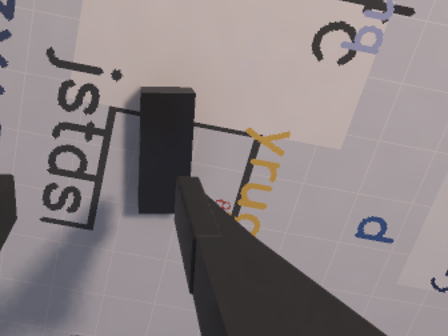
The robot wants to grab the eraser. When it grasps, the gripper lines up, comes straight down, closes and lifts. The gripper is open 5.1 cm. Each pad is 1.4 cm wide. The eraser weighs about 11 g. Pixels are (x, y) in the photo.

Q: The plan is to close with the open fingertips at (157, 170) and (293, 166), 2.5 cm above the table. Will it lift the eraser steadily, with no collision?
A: No
